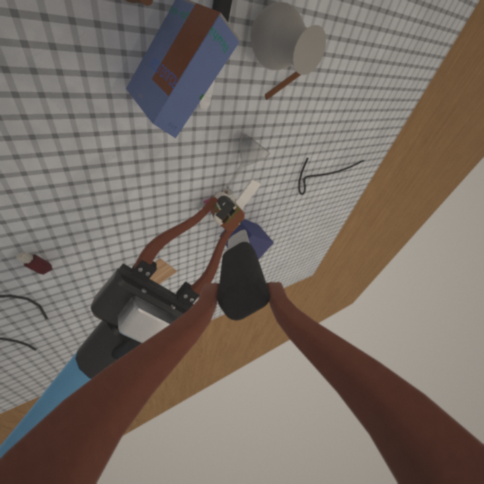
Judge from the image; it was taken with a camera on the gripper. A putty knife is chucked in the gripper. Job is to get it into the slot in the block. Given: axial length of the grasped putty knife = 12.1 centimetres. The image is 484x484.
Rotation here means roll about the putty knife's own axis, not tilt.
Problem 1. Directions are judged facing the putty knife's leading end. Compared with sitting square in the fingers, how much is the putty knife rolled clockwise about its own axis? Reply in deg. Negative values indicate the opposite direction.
+30.4

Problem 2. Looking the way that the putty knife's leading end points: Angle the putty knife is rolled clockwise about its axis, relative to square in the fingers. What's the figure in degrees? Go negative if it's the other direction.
-30.4

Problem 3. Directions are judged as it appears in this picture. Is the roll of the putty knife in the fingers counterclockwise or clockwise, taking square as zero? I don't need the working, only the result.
Counterclockwise

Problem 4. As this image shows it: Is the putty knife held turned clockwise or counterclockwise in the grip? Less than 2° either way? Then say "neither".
Counterclockwise
